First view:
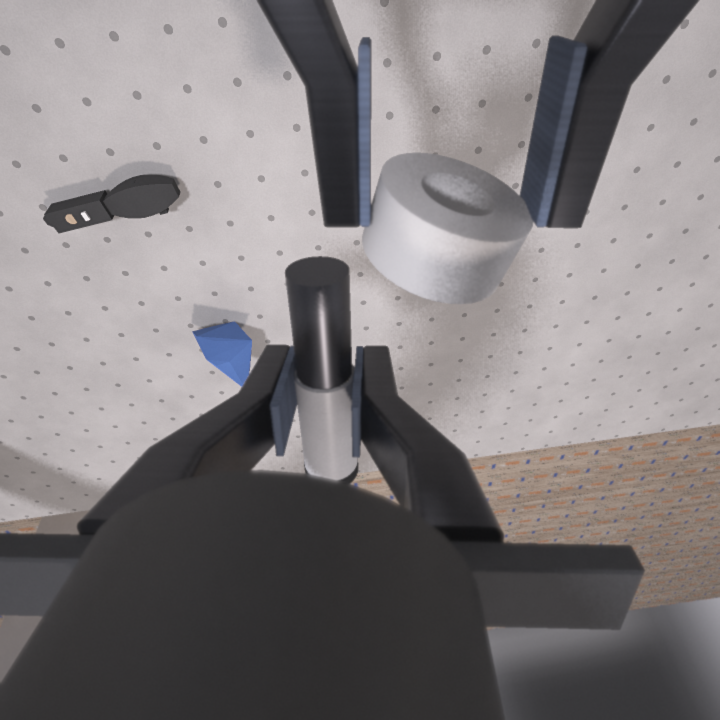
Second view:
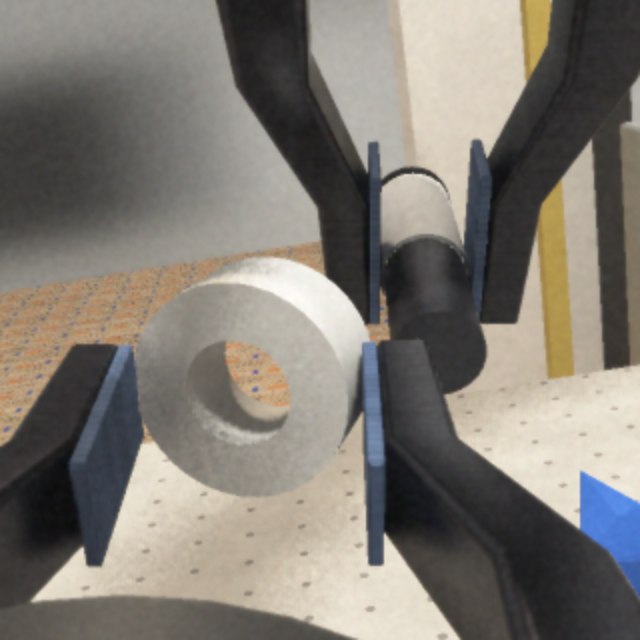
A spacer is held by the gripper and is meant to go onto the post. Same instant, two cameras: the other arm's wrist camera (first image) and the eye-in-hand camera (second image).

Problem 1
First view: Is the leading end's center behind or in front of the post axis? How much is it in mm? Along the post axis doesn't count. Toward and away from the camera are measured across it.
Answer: in front, 2.7 mm
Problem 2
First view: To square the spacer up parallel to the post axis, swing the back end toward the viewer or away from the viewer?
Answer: away
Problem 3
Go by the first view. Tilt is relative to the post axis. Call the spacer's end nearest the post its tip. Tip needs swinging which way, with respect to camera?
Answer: Toward the camera.
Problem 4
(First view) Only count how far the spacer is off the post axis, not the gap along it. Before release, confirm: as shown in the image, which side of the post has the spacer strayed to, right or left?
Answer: Right
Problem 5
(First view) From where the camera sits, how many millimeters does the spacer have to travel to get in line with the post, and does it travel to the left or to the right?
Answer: 28.1 mm, to the left
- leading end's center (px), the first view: (431, 255)
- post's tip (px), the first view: (317, 270)
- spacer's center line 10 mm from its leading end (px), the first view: (447, 219)
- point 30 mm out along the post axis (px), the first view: (308, 143)
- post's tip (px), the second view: (439, 354)
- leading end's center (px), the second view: (272, 358)
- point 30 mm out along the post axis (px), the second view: (458, 452)
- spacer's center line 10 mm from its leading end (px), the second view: (252, 378)
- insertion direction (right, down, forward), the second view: [0.03, -0.48, 0.88]
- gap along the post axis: 5.3 mm
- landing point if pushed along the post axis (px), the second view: (274, 343)
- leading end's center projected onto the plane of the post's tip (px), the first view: (429, 275)
